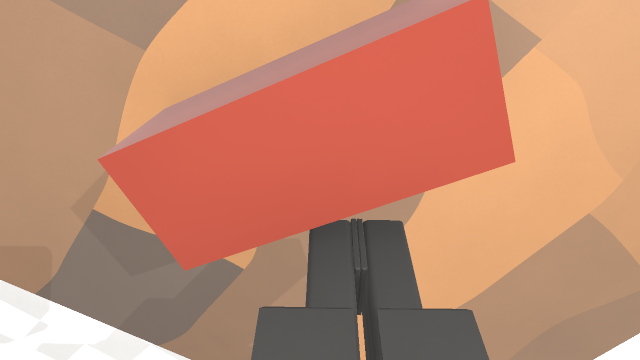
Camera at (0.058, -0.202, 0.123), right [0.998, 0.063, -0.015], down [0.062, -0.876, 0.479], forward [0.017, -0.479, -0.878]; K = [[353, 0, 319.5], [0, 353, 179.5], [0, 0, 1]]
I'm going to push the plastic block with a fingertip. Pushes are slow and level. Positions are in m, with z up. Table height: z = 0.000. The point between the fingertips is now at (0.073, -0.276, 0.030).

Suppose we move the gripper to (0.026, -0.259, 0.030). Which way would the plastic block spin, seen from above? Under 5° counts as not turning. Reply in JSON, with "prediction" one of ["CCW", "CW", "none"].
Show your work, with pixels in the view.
The push goes from (354, 243) to (208, 188).
In the view, it goes mostly left.
The center of mass is at (308, 130). Projected to the push's height, it's at (307, 141).
The push's line passes below the center of mass.
Pushing left, below the center of mass, turns it clockwise.
Answer: {"prediction": "CW"}

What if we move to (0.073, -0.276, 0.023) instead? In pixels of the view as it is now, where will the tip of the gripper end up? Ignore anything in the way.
(353, 231)

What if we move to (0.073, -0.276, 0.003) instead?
(349, 200)

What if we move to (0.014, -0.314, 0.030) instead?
(190, 311)

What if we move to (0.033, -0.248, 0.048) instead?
(213, 191)
